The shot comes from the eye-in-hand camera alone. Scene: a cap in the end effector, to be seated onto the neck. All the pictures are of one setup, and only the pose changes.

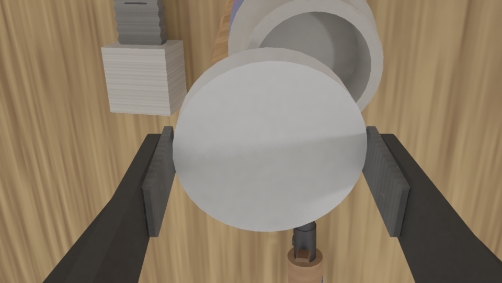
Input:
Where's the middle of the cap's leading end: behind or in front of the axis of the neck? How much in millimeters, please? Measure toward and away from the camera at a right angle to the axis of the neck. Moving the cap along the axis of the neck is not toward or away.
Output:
behind, 4.4 mm
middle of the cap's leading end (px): (267, 134)
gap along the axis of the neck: 26.1 mm

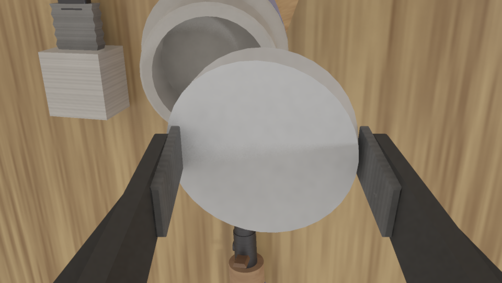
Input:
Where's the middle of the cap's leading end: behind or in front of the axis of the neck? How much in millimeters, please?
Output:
behind, 6.5 mm
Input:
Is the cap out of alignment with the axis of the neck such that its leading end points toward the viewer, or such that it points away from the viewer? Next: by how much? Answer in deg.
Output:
toward, 2°
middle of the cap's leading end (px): (265, 135)
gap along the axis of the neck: 27.8 mm
